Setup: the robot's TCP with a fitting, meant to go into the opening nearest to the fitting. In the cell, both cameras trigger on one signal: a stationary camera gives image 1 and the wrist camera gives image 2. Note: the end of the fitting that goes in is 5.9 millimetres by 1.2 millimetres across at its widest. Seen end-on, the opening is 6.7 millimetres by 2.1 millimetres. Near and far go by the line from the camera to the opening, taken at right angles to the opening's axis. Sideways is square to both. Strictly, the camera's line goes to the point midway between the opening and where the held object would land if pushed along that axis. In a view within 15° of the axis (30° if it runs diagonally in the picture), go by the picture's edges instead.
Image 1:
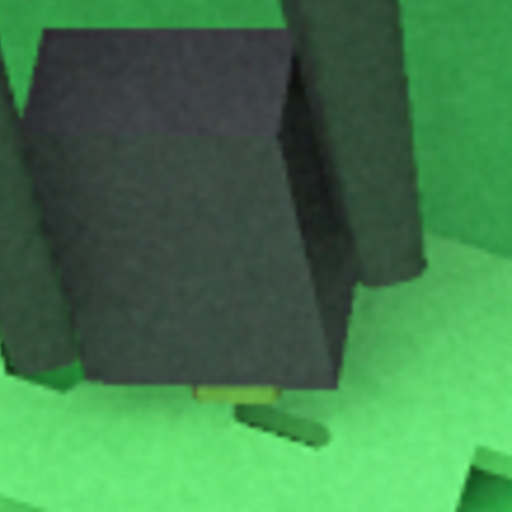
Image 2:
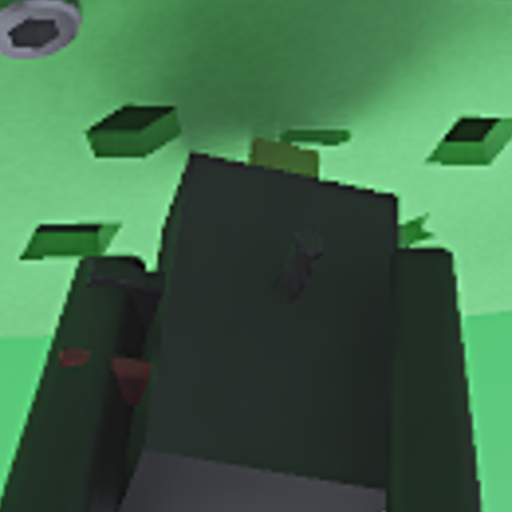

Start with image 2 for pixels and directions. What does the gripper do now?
Tilt the fitting's rear end 15° right and 12° farther from the camera, pivoting on its tip. Twist it 8° clockwise, as seen from its rear end. Shift the fitting 2.6 mm right and 1.8 mm farther from the camera. Then slide it straight in.

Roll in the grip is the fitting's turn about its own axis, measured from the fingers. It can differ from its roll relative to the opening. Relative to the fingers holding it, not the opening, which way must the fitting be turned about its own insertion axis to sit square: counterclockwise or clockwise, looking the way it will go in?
Counterclockwise

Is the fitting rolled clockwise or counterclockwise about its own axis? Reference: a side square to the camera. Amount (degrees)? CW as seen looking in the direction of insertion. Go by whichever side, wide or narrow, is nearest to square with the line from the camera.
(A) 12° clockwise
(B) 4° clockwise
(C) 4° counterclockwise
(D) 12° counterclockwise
A
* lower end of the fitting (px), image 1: [237, 396]
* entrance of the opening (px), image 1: [281, 423]
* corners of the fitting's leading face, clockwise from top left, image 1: [196, 387], [282, 390], [279, 404], [193, 402]
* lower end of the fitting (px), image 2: [285, 148]
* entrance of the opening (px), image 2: [316, 137]
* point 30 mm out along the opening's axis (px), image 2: [417, 500]
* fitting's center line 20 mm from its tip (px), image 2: [265, 369]
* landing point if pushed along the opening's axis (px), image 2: [282, 135]
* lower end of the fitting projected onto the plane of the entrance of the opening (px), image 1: [234, 406]
